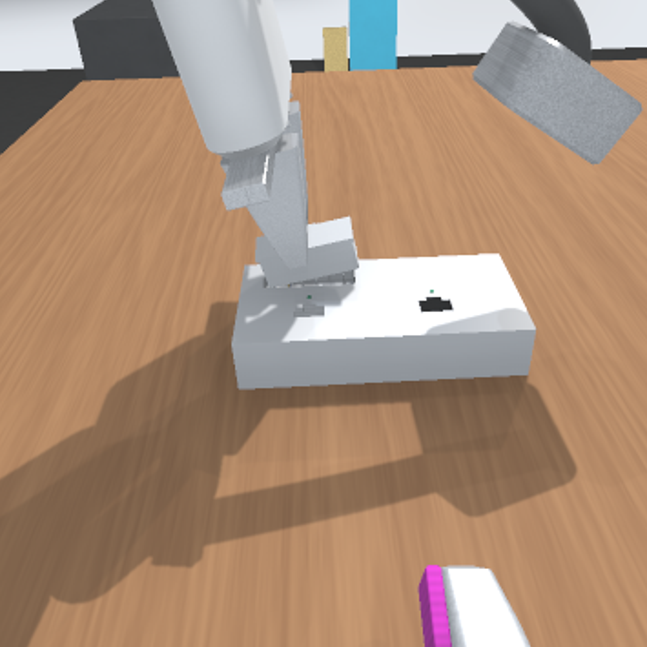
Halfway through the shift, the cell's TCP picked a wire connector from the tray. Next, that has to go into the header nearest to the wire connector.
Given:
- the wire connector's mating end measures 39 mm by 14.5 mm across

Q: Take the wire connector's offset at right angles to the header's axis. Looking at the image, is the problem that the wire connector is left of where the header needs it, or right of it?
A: It's right of it.
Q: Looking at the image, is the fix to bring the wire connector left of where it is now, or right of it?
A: The fix is to bring it left.
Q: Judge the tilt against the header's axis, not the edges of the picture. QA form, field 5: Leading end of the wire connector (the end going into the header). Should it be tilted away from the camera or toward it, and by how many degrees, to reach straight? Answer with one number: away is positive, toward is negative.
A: -9°
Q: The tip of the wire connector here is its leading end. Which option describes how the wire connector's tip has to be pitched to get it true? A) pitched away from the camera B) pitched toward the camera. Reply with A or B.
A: B
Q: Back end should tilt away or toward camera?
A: away
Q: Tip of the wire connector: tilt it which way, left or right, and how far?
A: 12° to the left
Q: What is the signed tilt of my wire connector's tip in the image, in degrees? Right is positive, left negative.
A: 12°
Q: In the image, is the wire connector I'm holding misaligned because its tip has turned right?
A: Yes
